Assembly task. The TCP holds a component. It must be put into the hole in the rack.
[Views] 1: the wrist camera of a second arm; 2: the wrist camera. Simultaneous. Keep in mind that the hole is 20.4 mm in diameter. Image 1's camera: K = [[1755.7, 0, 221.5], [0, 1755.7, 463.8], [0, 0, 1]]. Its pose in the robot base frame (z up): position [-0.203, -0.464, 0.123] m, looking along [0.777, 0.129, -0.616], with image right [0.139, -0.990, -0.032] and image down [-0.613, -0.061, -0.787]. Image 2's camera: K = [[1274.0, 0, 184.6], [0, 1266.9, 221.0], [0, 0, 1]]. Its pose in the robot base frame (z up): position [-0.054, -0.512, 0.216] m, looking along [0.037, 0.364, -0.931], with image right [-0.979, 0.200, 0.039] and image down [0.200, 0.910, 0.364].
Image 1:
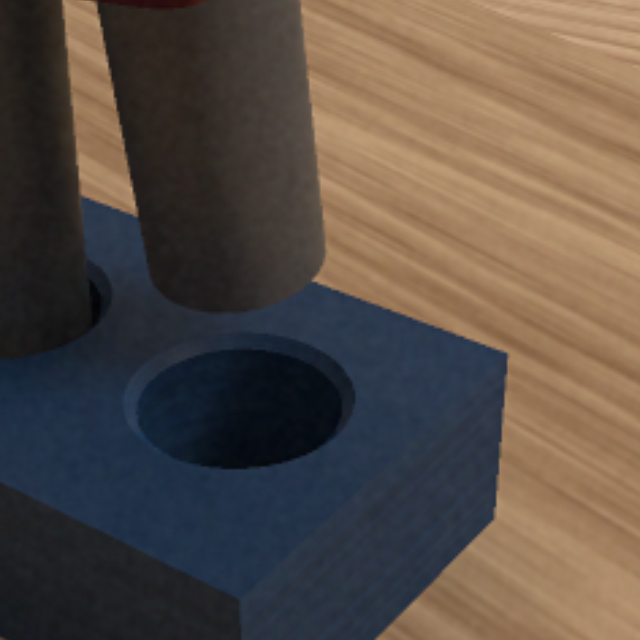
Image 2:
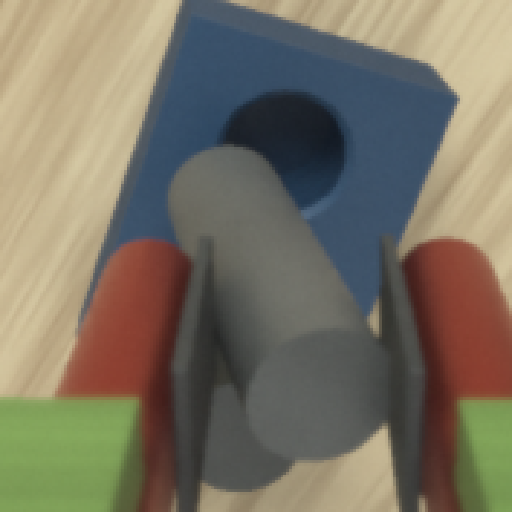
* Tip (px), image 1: (236, 256)
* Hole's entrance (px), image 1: (238, 397)
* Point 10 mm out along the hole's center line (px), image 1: (236, 311)
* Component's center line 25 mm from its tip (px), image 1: (203, 35)
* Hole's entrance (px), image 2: (284, 157)
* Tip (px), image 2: (224, 199)
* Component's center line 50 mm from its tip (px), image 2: (305, 362)
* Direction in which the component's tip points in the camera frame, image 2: [-0.17, -0.41, 0.90]
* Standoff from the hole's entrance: 10 mm
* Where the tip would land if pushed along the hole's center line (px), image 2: (220, 179)
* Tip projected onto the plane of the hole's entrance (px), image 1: (239, 335)

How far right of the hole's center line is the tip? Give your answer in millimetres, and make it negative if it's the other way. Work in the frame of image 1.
0

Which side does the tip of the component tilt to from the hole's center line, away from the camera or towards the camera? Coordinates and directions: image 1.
Away

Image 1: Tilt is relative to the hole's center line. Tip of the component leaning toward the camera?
No

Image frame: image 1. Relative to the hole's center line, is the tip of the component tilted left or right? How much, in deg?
Right, 5°

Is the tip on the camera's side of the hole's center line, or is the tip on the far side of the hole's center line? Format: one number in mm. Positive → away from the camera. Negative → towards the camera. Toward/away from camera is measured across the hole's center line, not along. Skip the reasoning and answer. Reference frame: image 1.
11
